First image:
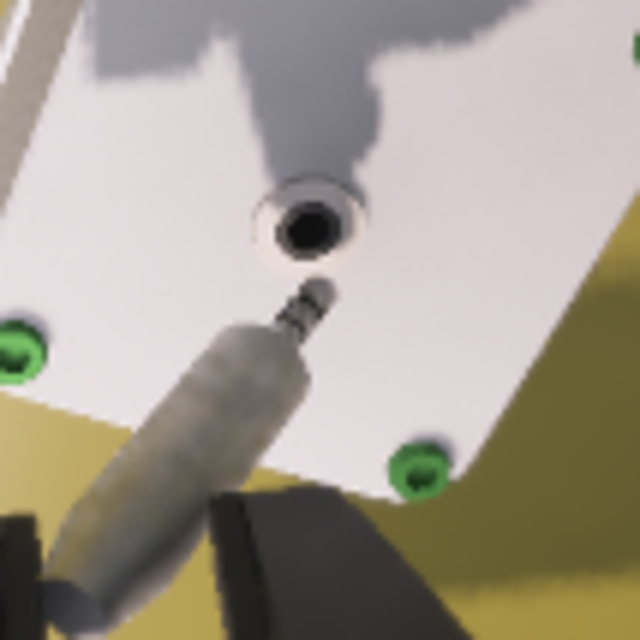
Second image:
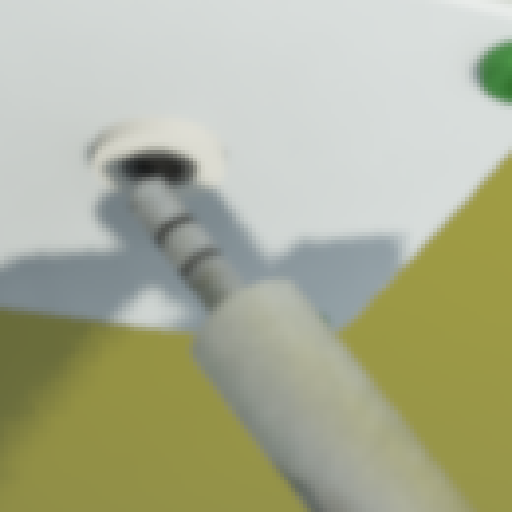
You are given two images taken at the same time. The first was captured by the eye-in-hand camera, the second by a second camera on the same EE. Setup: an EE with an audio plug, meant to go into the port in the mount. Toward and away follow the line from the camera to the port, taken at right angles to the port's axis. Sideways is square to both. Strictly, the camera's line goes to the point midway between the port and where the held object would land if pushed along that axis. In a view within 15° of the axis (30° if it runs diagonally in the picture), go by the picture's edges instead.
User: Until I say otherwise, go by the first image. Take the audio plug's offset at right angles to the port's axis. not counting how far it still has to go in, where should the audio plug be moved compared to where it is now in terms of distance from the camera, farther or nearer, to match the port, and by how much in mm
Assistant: nearer, 4 mm

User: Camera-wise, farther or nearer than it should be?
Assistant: Farther

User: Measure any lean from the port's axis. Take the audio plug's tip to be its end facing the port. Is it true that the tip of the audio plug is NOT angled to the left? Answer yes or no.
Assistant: yes
